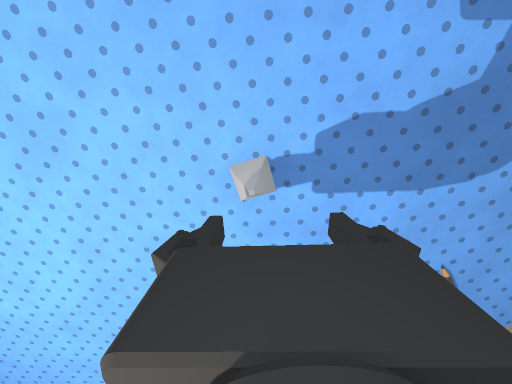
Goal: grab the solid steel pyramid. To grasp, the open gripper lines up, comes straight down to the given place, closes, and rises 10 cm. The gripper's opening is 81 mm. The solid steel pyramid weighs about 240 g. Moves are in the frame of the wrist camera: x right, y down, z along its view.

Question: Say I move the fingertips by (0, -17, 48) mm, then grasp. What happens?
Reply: It slips out as the fingers close.

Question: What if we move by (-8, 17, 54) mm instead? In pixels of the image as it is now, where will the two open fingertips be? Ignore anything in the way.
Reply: (225, 232) and (301, 230)

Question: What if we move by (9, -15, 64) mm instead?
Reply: (241, 202) and (313, 200)
